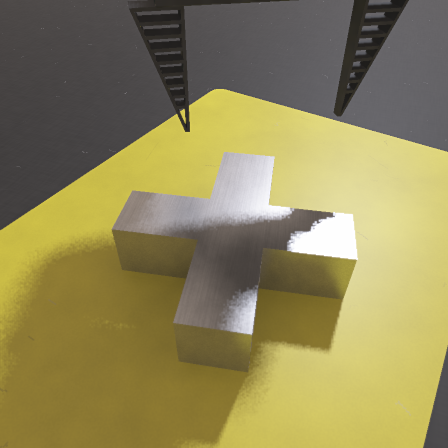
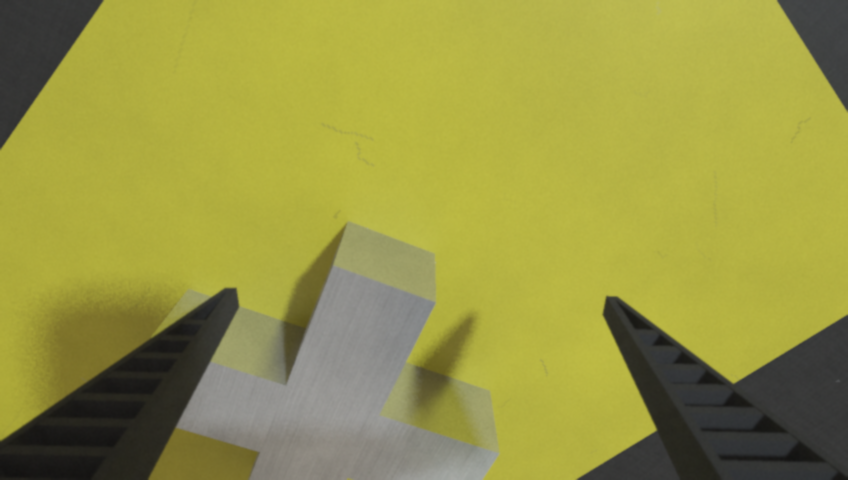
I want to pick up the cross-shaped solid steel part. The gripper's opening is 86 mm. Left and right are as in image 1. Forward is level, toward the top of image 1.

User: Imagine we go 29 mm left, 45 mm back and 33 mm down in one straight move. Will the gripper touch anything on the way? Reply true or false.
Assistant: true
